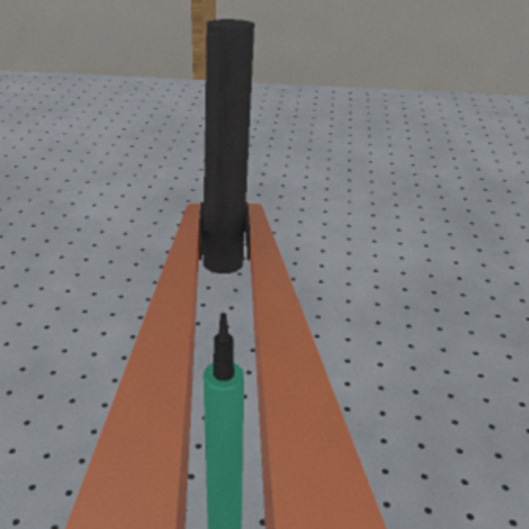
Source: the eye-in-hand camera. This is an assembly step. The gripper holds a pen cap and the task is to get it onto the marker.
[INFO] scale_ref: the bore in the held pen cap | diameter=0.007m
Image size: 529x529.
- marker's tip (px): (223, 314)
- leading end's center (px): (222, 264)
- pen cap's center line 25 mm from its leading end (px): (225, 169)

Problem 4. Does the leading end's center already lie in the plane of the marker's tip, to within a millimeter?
no
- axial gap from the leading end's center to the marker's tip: 18 mm
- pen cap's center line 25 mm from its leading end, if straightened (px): (222, 174)
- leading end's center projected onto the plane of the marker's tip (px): (223, 320)

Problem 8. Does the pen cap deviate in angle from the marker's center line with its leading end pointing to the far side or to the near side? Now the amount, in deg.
near side, 5.9°

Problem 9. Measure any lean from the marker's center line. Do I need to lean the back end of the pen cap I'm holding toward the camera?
Yes.

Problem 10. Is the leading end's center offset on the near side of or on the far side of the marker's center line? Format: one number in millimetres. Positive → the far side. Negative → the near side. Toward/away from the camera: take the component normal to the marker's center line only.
-2

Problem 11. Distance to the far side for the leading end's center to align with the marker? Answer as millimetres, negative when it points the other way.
2

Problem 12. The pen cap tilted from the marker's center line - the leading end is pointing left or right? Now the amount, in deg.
left, 1.9°

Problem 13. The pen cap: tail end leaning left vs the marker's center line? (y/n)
no
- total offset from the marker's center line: 2 mm
